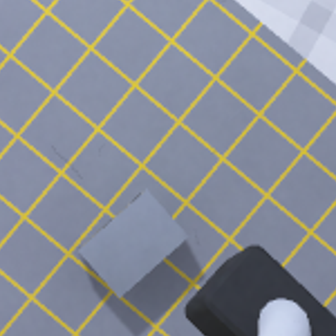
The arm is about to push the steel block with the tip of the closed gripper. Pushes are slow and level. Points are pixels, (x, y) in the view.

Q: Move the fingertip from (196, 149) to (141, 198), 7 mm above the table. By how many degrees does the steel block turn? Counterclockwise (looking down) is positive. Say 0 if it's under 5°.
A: 8
